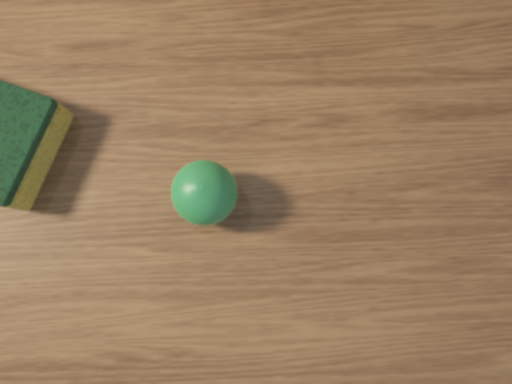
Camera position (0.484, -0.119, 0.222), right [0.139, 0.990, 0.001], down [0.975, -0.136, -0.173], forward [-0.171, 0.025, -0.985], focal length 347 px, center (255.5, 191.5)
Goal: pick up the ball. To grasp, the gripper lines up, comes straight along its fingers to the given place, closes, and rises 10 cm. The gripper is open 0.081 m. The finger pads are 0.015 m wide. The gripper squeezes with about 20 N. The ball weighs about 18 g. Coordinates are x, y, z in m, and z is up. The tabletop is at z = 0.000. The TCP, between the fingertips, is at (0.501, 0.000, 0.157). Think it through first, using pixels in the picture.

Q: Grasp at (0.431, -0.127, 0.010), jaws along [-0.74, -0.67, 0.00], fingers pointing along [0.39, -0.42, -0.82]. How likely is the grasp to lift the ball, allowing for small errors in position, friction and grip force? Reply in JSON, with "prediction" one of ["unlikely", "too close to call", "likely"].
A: Open fingertips: (182, 129) and (281, 209)
Their height above the table: 0.010 m
Way in: clear.
The fingers overlap it by 0.006 m from their tips.
They meet a corner or a slope.
That's too steep for friction to hold.
Answer: {"prediction": "unlikely"}
